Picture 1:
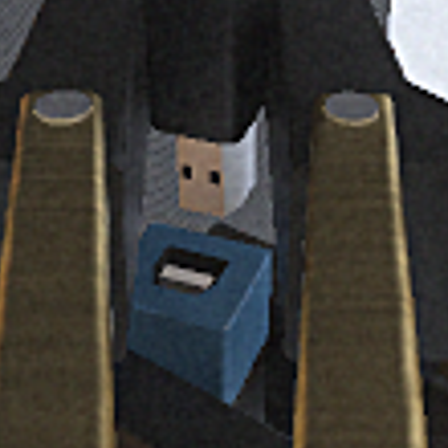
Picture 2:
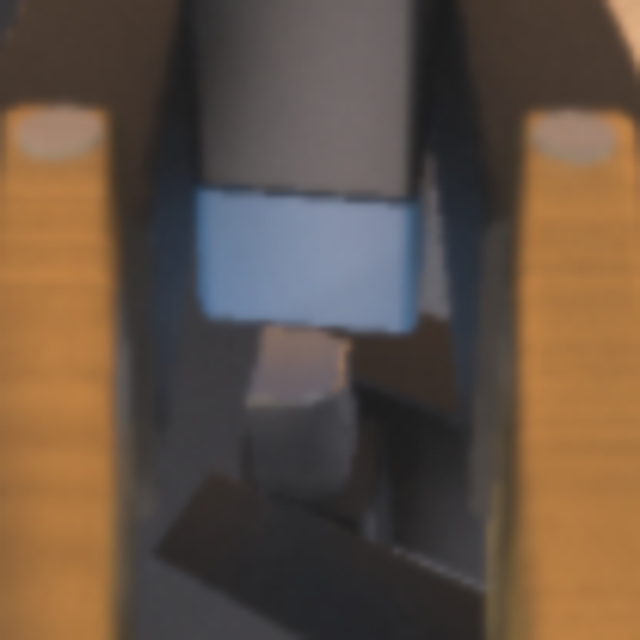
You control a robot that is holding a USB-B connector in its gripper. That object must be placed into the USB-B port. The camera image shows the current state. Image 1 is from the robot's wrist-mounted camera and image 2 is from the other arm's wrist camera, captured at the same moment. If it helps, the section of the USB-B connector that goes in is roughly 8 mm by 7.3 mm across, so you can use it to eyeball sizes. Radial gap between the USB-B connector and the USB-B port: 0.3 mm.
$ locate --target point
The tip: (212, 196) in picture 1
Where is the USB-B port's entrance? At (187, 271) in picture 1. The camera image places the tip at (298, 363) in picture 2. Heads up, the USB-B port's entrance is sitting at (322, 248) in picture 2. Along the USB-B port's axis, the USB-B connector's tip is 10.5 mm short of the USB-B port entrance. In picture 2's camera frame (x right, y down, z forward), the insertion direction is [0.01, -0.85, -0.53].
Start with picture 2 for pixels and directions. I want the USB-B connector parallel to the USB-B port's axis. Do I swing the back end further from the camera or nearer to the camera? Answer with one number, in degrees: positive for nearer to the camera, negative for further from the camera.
0

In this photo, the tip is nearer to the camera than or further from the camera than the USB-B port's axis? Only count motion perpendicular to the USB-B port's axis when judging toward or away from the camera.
Nearer

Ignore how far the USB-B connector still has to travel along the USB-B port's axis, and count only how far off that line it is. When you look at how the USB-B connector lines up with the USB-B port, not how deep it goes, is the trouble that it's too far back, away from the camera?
No

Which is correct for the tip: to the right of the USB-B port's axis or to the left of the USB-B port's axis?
Left

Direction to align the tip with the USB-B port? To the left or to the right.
Right

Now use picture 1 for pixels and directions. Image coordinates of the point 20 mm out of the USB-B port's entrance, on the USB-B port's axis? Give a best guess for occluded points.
(188, 131)

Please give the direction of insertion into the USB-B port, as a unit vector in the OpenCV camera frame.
[-0.04, 0.92, 0.38]

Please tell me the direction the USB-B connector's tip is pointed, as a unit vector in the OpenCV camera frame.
[-0.01, 0.90, 0.43]

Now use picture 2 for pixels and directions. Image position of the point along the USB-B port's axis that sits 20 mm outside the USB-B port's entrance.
(324, 420)

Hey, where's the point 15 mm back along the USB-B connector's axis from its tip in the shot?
(311, 484)

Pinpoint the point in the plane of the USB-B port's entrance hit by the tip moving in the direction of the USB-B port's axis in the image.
(296, 269)

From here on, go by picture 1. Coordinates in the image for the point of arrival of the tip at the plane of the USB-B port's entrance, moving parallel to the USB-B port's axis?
(211, 267)

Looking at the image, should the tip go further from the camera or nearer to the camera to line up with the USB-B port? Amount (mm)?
Nearer, 0.6 mm
